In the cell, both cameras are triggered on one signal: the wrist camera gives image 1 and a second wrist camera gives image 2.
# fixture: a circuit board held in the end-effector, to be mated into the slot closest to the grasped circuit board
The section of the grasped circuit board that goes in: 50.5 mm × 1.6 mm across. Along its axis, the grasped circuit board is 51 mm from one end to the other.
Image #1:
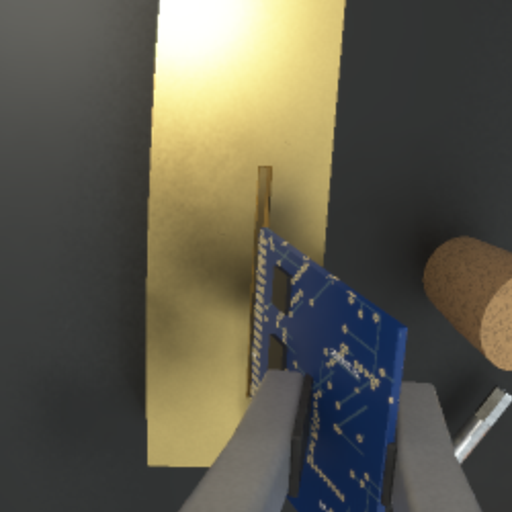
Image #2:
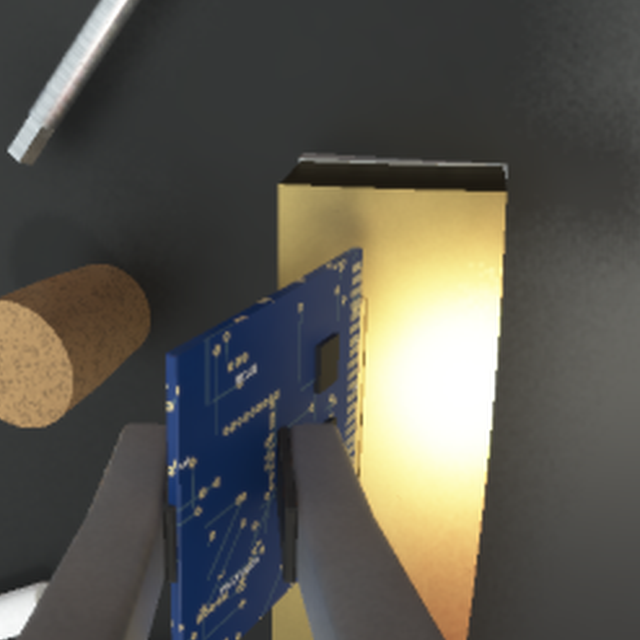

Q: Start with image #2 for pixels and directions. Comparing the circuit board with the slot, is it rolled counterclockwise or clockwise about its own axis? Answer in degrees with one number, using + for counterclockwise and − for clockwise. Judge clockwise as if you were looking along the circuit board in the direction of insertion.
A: 0.0

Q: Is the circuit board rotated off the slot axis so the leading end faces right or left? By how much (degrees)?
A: right, 16.4°

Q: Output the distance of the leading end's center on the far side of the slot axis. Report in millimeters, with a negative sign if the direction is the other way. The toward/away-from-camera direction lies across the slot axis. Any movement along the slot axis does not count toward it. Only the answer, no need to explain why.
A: -10
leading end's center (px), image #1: (256, 344)
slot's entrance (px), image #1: (258, 288)
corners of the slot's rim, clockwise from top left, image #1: (260, 167), (270, 168), (257, 396), (247, 396)
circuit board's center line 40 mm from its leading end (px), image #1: (351, 441)
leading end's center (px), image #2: (353, 394)
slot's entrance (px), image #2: (353, 437)
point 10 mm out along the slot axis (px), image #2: (344, 464)
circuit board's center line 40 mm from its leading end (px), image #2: (222, 503)
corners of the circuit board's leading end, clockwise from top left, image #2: (353, 250), (363, 251), (351, 522), (342, 520)
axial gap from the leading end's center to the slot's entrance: 5 mm
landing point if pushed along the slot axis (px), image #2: (357, 382)
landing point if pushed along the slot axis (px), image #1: (254, 334)

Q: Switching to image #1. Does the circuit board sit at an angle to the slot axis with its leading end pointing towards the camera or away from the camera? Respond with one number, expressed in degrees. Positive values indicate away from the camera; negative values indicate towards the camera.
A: -5.2

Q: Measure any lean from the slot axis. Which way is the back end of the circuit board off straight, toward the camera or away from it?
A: Away from the camera, by 5.2°.
